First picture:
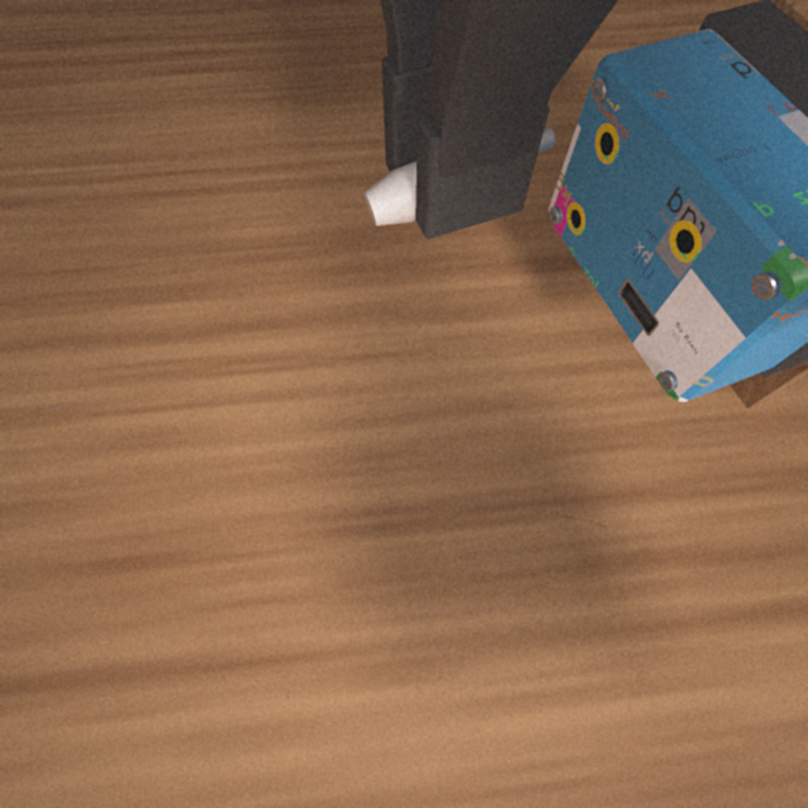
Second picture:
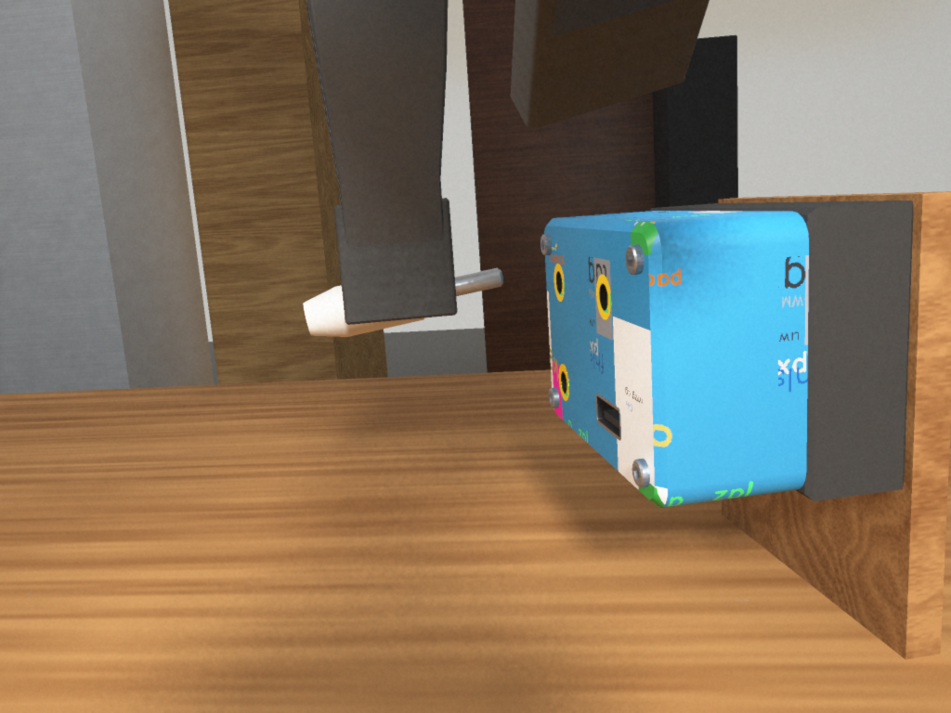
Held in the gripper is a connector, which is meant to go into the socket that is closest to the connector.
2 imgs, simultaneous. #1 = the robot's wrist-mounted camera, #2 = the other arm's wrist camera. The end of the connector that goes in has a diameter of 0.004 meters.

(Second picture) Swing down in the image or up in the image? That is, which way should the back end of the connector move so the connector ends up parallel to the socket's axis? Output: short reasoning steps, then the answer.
Tip at [501, 276]
30 mm back along its center line: [361, 307]
If it were straight, that would be at [358, 288]
The difference has a component of 19.0 px down in the image
At about 4.88 px/mm, that's 19.0 / 4.88 = 3.9 mm
Its back end leans asin(3.9 / 30) = 7° that way, so its tip points up in the image
Final answer: Up

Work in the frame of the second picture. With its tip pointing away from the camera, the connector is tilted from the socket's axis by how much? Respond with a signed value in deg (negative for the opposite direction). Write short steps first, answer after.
If it were straight, the connector would be seen about 79° from end-on
It's seen about 80° from end-on
Its back end leans 80 - 79 = 1° farther from the camera, so its tip points closer to the camera
Final answer: -1

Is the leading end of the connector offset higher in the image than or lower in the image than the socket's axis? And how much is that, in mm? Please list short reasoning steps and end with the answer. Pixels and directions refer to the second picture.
Tip at [501, 276], socket at [559, 282]
Gap along the axis ≈ 11.3 mm
Pushed straight in, it lands at [553, 272]
Its miss has a component of 10.7 px up in the image
Scale that way ≈ 4.77 px/mm
Offset = 10.7 / 4.77 = 2.2 mm
Final answer: Higher, 2.2 mm

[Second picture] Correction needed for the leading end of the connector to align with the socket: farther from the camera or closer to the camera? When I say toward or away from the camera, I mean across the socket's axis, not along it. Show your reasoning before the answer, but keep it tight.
The second picture: tip at [501, 276], socket at [559, 282]
The first picture: tip at [552, 136], socket at [606, 143]
Let g be the gap along the axis, d the offset away from the second picture's camera, and s the offset downward in the second picture
s ≈ -2.3 mm
In the second picture it looks 11.9 mm out along the axis: 0.97 g + 0.26 d = 11.9
In the first picture it looks -4.3 mm across the axis (down is positive): -0.64 d + 0.77 s = -4.3
Solving: g = 11.2 mm, d = 4.0 mm
Final answer: Closer
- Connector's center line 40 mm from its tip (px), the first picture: [375, 207]
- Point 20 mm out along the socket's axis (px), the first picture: [522, 168]
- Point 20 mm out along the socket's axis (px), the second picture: [464, 290]
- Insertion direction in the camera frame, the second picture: [0.98, -0.10, 0.15]
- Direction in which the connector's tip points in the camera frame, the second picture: [0.97, -0.22, 0.12]
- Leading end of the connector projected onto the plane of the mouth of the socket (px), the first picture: [599, 123]
